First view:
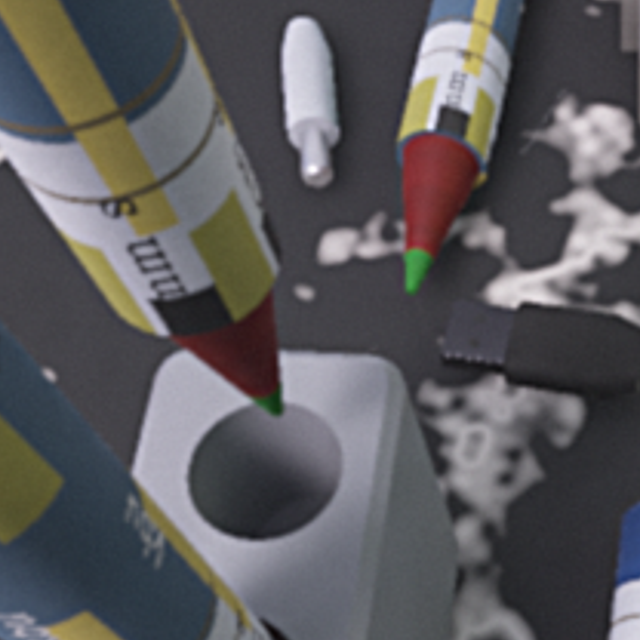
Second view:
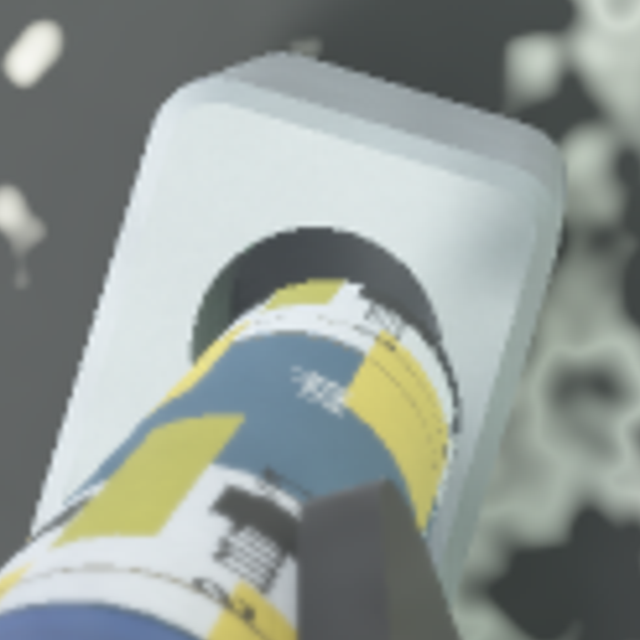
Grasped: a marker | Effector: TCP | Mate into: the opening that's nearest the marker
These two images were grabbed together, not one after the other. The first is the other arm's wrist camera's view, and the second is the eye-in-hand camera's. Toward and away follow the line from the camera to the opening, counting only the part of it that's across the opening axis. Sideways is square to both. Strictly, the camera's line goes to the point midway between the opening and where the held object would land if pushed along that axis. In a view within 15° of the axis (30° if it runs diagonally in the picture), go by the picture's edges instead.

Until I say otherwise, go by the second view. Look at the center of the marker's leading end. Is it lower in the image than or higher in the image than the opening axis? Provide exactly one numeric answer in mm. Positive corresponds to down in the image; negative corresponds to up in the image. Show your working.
Leading end at (365, 351), opening at (316, 353)
Gap along the axis ≈ 10.2 mm
Pushed straight in, it lands at (374, 334)
Its miss has a component of 20.4 px up in the image
Scale that way ≈ 12.93 px/mm
Offset = 20.4 / 12.93 = 1.6 mm
Answer: -1.6
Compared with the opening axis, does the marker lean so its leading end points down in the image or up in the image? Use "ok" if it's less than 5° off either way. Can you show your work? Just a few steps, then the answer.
Leading end at (365, 351)
50 mm back along its center line: (299, 464)
If it were straight, that would be at (302, 459)
The difference has a component of 5.1 px down in the image
At about 16.99 px/mm, that's 5.1 / 16.99 = 0.3 mm
Its tail end leans asin(0.3 / 50) = 0° that way
Answer: ok
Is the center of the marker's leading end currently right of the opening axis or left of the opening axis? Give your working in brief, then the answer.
Leading end at (365, 351), opening at (316, 353)
Gap along the axis ≈ 10.2 mm
Pushed straight in, it lands at (374, 334)
Its miss has a component of 58.6 px right
Scale that way ≈ 12.85 px/mm
Offset = 58.6 / 12.85 = 4.6 mm
Answer: Right
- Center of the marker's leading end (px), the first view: (277, 411)
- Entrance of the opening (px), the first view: (265, 469)
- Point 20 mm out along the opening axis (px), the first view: (213, 386)
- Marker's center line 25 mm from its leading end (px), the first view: (206, 286)
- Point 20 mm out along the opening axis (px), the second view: (291, 389)
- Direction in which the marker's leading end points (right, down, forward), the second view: [0.12, 0.07, 0.99]
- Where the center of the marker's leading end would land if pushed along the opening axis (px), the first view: (299, 451)
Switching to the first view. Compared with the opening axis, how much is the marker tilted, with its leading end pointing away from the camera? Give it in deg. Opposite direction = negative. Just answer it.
0
